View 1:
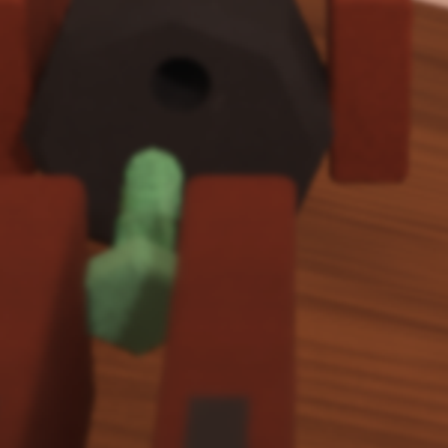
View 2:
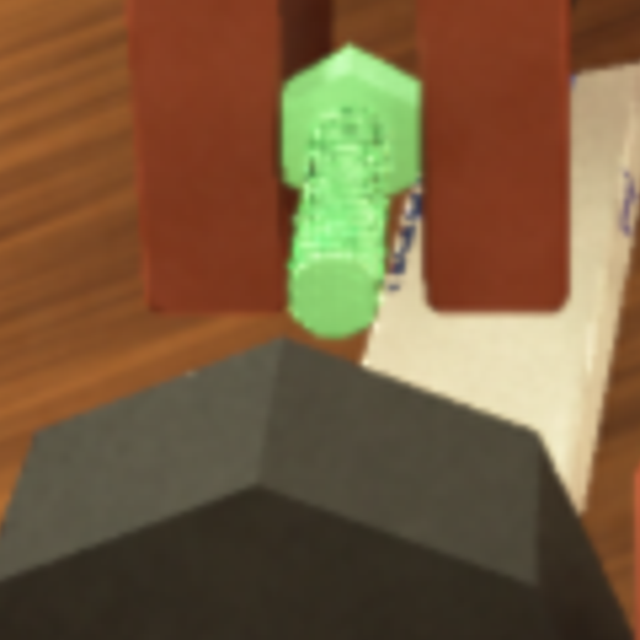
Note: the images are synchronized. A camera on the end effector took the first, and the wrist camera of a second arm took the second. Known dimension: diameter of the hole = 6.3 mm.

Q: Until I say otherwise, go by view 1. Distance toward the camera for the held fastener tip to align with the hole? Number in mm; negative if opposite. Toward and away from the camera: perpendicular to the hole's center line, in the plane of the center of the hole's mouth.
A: -0.3
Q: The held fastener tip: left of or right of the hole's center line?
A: left
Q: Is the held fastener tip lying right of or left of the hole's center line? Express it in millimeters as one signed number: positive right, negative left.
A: -1.2
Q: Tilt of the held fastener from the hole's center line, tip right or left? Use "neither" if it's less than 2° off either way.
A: neither
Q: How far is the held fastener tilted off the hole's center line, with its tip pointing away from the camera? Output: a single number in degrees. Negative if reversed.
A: +1
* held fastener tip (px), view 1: [153, 174]
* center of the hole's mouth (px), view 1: [180, 84]
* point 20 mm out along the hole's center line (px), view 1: [166, 176]
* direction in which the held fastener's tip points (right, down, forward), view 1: [-0.02, -0.40, 0.92]
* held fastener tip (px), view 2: [334, 297]
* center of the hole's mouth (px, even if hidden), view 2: [280, 497]
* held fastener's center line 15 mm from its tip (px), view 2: [347, 179]
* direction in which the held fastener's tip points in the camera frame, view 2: [0.02, 0.45, -0.89]
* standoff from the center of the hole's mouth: 20.7 mm
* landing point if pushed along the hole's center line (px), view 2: [304, 486]
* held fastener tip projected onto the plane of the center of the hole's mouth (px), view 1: [169, 79]
